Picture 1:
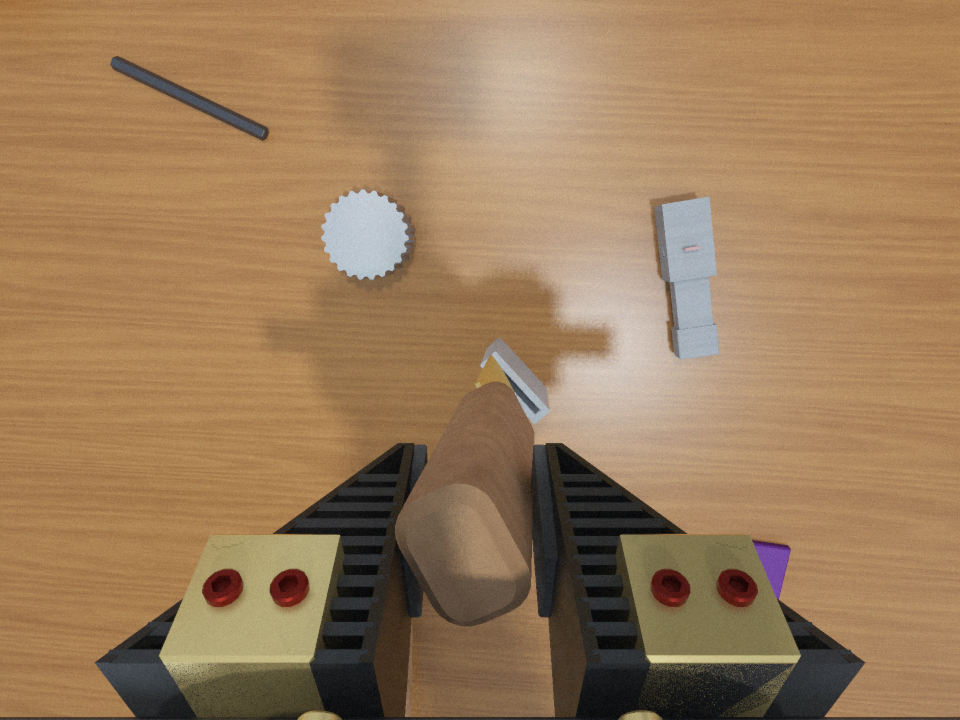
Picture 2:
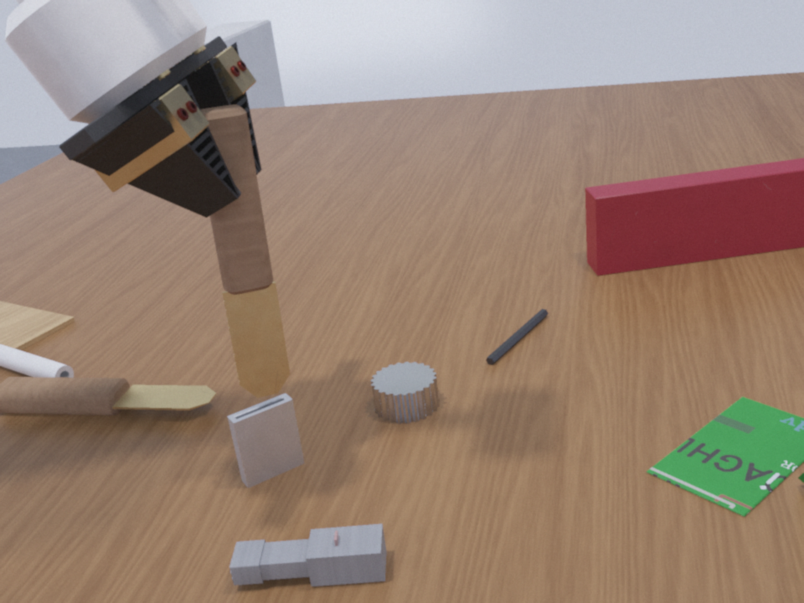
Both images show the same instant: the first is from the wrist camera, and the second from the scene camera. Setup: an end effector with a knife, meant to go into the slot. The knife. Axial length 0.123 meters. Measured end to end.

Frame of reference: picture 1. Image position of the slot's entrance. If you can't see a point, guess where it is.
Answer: [515, 388]
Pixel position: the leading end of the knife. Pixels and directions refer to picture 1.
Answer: [507, 380]
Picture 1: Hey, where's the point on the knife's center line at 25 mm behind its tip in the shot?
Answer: [503, 397]
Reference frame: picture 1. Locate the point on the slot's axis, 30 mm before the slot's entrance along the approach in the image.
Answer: [513, 411]
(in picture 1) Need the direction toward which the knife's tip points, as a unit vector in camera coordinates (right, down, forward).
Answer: [0.10, -0.17, 0.98]
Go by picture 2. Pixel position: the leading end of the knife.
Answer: [267, 395]
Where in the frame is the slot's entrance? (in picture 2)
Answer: [260, 407]
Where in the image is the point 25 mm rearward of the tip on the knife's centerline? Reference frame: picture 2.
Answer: [258, 343]
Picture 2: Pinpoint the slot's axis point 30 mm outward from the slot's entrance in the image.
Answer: [247, 346]
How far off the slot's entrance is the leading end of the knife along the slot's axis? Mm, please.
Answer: 4.7 mm
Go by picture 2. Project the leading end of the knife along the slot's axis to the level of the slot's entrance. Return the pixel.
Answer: [269, 404]
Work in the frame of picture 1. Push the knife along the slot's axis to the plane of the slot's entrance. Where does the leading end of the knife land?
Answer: [508, 377]
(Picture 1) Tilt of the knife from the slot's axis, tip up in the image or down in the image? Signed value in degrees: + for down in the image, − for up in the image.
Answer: +1
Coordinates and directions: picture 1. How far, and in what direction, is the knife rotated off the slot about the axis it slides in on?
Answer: 15 degrees clockwise
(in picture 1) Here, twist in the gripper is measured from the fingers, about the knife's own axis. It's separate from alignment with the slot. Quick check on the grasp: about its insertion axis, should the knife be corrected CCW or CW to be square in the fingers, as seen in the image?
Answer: CW
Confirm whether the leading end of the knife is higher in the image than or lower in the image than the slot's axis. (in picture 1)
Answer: higher
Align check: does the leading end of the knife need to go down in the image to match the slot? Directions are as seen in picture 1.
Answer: yes
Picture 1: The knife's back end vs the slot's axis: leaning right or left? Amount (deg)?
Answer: 1 degree left
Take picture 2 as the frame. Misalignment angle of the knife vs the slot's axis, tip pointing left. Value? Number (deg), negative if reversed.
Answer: +1
